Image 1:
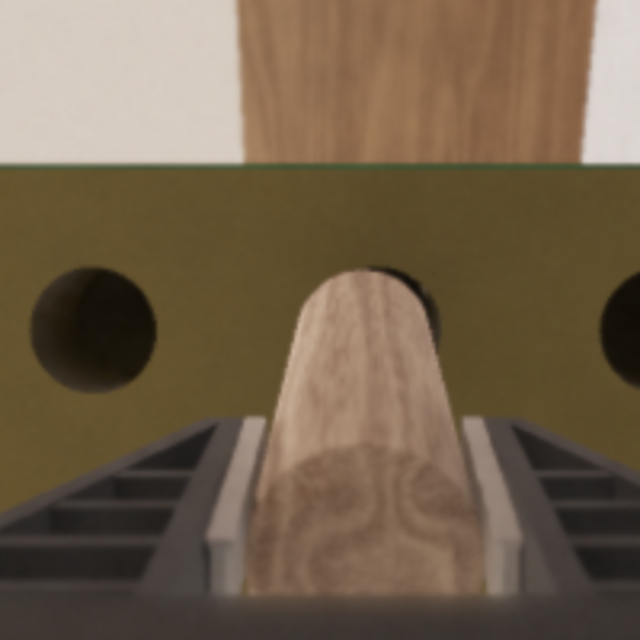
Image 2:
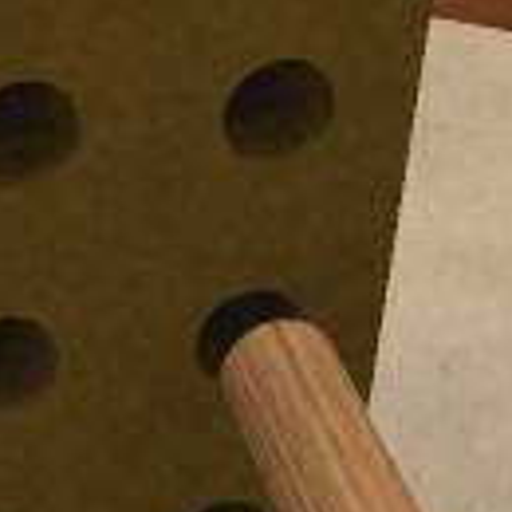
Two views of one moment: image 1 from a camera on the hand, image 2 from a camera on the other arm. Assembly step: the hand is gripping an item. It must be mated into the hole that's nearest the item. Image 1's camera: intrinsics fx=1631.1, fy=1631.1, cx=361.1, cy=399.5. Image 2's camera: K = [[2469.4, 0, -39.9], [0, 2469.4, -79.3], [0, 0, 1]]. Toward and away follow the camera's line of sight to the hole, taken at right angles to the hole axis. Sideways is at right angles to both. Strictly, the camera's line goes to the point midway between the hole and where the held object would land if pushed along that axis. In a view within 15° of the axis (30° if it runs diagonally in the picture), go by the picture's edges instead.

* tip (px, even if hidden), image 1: (363, 333)
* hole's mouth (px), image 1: (378, 330)
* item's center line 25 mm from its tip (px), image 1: (363, 372)
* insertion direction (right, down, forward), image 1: [0.00, -0.10, 1.00]
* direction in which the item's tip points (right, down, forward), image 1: [0.00, -0.20, 0.98]
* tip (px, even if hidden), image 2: (273, 360)
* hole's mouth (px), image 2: (249, 339)
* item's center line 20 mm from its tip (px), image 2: (318, 452)
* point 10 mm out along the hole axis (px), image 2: (277, 381)
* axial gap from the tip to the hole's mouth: 8.0 mm
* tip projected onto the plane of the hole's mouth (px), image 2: (251, 327)
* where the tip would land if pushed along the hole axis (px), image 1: (362, 330)
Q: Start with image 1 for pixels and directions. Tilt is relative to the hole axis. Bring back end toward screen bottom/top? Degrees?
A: Toward screen top, 6°
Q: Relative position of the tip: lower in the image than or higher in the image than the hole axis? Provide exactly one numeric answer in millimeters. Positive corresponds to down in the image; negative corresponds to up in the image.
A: -0.1
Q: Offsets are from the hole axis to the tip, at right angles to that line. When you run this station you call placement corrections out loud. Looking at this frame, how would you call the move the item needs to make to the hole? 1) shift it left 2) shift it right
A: 2
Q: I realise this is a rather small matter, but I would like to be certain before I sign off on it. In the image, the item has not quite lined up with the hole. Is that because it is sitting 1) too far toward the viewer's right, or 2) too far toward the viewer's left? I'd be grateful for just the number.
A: 2
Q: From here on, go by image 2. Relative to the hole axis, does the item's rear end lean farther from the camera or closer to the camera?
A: closer
